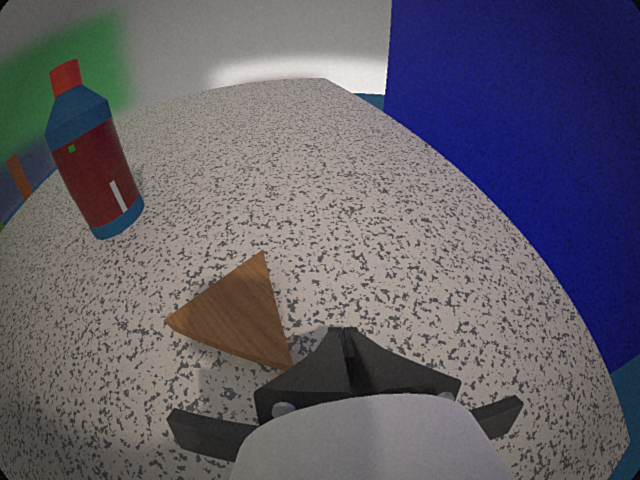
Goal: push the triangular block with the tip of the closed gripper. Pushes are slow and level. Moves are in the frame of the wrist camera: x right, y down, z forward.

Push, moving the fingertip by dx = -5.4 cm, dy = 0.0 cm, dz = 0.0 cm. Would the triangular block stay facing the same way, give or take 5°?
No.

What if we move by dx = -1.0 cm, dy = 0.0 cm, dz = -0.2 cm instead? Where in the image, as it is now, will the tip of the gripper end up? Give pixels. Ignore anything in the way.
[319, 342]
